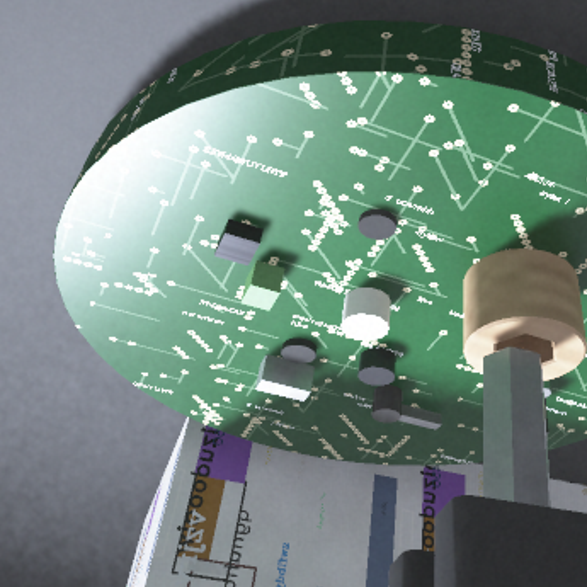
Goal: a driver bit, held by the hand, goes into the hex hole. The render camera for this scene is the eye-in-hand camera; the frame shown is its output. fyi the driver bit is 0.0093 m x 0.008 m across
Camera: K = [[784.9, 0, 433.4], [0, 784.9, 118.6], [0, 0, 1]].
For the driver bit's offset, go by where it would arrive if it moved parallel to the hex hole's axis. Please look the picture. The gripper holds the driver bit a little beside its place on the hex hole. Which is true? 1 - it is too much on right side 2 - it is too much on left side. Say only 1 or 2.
2

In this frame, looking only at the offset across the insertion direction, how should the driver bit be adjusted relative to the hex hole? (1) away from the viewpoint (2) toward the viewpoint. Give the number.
1

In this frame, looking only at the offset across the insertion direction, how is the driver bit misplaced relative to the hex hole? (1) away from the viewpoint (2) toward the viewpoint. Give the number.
2

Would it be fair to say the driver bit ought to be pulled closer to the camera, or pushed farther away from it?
pushed

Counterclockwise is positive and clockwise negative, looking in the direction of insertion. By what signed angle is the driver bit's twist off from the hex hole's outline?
+6°

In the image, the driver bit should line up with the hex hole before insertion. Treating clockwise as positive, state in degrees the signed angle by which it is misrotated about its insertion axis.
-6°

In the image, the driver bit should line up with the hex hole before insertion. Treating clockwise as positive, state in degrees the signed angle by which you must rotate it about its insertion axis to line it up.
+6°
